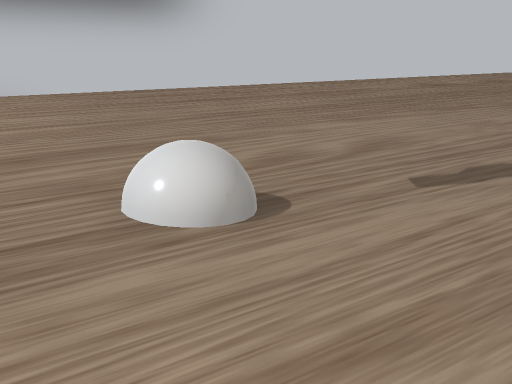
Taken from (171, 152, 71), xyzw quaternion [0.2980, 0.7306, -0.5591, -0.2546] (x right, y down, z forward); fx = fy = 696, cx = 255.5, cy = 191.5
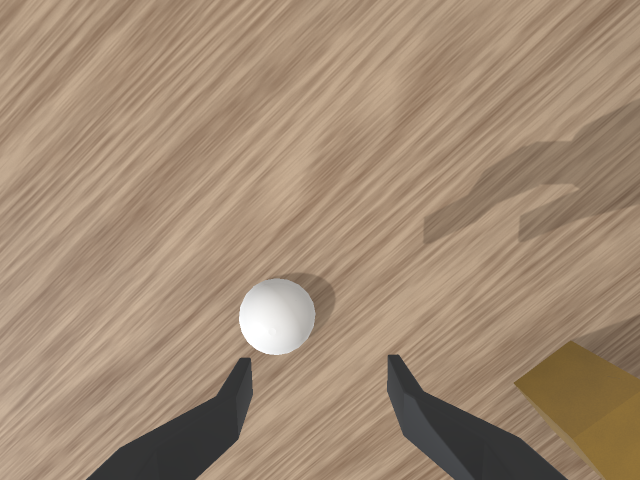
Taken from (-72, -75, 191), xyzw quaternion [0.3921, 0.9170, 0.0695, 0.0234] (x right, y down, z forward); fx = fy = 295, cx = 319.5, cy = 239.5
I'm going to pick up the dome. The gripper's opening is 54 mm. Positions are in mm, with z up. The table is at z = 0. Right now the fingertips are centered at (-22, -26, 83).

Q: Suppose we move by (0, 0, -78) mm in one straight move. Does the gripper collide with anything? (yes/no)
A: yes

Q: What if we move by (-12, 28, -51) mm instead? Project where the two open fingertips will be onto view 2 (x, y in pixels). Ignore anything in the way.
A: (321, 339) and (414, 337)

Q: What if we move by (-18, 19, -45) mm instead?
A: (317, 327) and (415, 324)
